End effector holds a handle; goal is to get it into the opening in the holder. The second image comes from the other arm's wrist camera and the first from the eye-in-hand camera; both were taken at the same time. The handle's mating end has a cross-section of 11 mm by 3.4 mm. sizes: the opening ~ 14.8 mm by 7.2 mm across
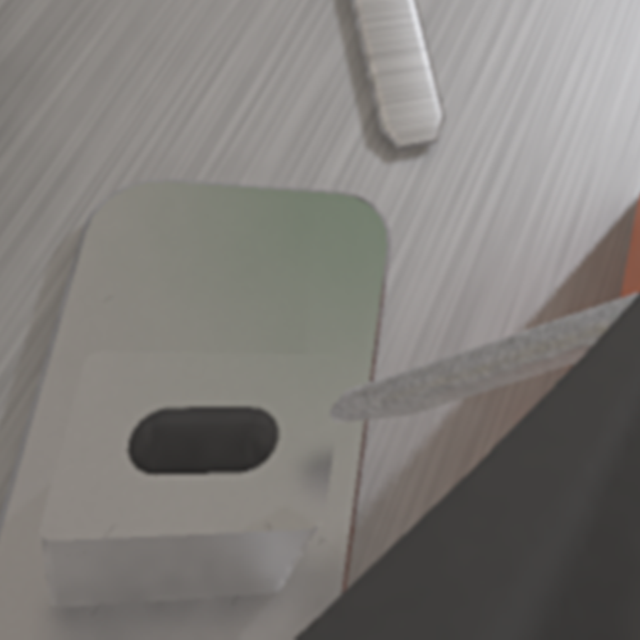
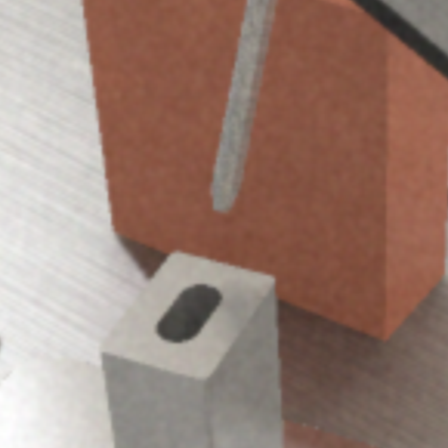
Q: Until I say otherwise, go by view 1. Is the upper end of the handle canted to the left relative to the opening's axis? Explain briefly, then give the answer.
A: Leading end at x=355, y=410
30 mm back along its center line: x=566, y=342
If it were straight, that would be at x=402, y=322
The difference has a component of 171.7 px to the right
At about 10.37 px/mm, that's 171.7 / 10.37 = 16.6 mm
Its upper end leans asin(16.6 / 30) = 34° that way, so its leading end points to the left
=> no
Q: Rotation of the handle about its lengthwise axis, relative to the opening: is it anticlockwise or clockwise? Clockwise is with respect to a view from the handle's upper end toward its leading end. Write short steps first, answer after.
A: Across its leading end, its midline runs from x=354, y=401 to x=355, y=420
Matched to the opening, that would run from x=356, y=401 to x=353, y=420
So it's rolled about 13° anticlockwise
=> anticlockwise
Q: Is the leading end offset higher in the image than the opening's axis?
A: yes
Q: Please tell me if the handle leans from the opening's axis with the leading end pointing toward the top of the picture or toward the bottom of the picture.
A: down
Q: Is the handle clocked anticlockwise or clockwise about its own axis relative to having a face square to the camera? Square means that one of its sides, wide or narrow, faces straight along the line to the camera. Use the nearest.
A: clockwise
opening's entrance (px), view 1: x=205, y=440
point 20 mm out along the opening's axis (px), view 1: x=218, y=388
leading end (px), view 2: x=221, y=209
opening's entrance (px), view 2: x=189, y=312
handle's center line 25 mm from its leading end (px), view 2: x=251, y=56
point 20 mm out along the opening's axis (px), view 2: x=179, y=213
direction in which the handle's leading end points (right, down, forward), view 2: [-0.21, 0.96, 0.18]
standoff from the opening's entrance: 10.9 mm
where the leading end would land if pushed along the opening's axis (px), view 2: x=225, y=261
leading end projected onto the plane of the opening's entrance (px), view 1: x=341, y=436
